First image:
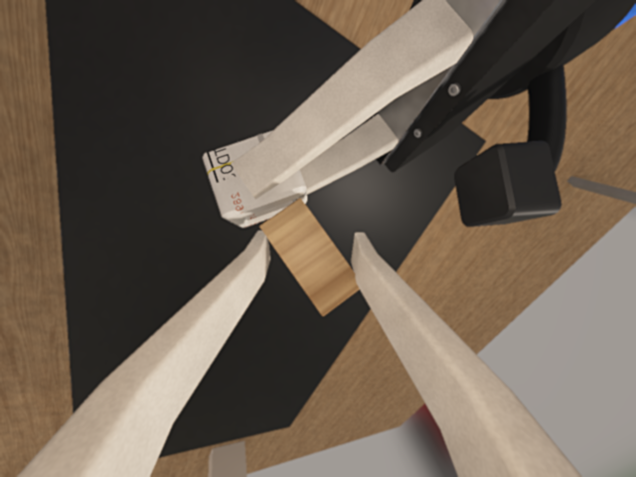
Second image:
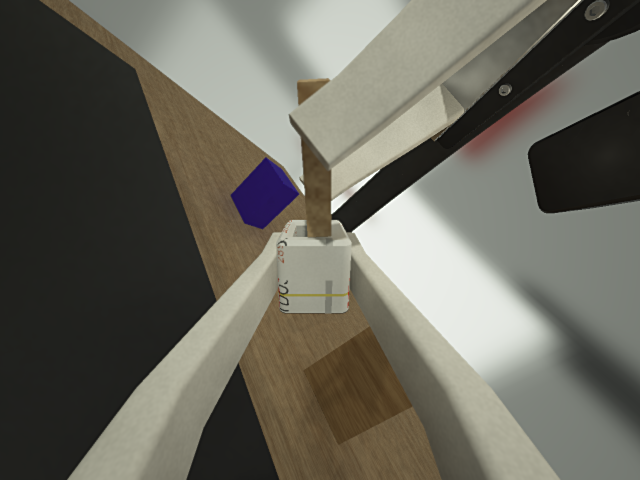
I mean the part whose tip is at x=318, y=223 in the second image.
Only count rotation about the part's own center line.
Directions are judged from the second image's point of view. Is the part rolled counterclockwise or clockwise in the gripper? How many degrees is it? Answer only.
clockwise, 2°
